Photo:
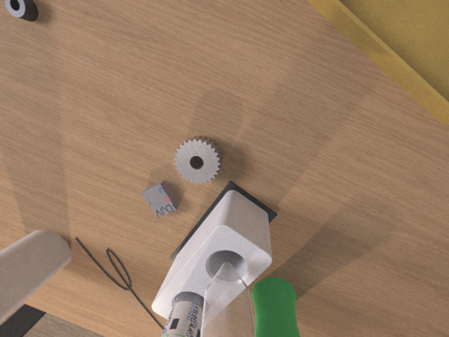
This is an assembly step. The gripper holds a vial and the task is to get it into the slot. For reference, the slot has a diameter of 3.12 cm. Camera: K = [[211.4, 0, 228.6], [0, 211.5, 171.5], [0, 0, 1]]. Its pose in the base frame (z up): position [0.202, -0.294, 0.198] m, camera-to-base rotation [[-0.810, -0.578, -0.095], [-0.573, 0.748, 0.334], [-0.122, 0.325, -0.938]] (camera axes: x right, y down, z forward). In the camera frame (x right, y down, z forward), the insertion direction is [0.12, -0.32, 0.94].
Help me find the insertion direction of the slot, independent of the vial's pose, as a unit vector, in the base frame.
[0.00, 0.00, -1.00]

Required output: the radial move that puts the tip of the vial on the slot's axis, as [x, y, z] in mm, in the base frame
[-3.3, 4.8, 0.0]

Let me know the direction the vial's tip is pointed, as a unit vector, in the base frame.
[0.10, 0.12, -0.99]

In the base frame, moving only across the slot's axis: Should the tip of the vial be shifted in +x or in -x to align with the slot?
-x

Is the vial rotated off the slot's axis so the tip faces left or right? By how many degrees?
Left, 8°

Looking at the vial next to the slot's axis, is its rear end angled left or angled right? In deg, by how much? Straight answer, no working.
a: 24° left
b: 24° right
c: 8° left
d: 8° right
d

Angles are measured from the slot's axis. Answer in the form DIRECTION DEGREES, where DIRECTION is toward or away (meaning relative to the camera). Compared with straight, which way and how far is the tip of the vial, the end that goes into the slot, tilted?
away 3

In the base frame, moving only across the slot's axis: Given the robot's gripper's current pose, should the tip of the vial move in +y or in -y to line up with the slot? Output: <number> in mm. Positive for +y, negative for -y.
5

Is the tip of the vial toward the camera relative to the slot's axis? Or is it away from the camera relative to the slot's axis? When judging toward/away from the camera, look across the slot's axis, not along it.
Toward

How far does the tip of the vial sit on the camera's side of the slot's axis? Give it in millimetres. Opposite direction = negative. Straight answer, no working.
6
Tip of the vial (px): (226, 265)
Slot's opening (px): (227, 268)
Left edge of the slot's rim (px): (208, 264)
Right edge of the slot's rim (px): (246, 272)
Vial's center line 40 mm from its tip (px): (227, 315)
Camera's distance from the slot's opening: 18.3 cm
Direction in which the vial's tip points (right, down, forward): [-0.02, -0.29, 0.96]
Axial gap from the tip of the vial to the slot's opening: 4 mm
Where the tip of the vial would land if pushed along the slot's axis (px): (227, 262)
